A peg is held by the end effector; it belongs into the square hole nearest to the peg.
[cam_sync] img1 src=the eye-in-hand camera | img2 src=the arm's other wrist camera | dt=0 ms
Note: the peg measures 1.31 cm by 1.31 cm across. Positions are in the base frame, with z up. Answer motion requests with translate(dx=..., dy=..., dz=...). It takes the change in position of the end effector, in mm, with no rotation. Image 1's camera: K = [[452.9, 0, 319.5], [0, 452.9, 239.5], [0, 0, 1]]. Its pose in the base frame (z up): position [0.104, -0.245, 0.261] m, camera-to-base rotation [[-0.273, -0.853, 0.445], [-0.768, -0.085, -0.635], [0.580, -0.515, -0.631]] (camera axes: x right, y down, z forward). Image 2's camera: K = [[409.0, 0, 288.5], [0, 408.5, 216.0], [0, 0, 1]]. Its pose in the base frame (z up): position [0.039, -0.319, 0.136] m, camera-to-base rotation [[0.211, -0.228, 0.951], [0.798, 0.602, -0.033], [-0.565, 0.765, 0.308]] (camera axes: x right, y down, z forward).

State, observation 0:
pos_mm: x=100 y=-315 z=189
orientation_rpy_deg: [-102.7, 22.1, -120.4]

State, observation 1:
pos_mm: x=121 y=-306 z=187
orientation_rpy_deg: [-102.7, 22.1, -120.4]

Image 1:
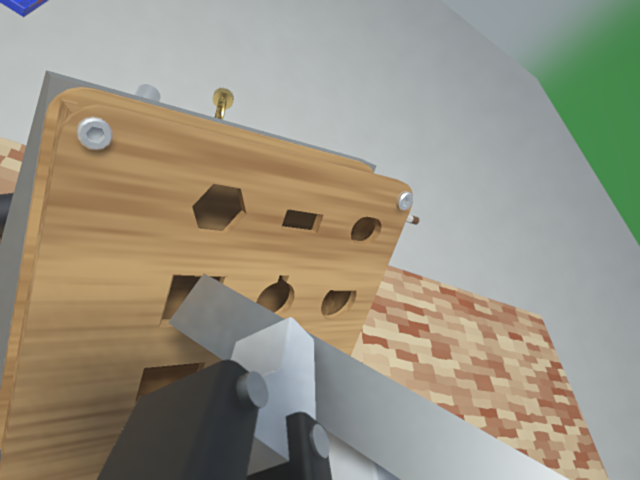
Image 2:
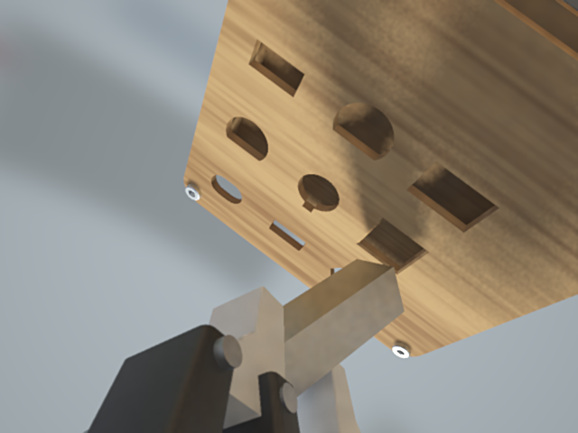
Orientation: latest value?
[-102.7, 22.1, -120.4]
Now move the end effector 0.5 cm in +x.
translate(dx=5, dy=0, dz=0)
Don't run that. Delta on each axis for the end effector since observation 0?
x=21 y=9 z=-2
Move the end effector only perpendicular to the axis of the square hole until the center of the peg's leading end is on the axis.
translate(dx=-2, dy=-3, dz=-3)
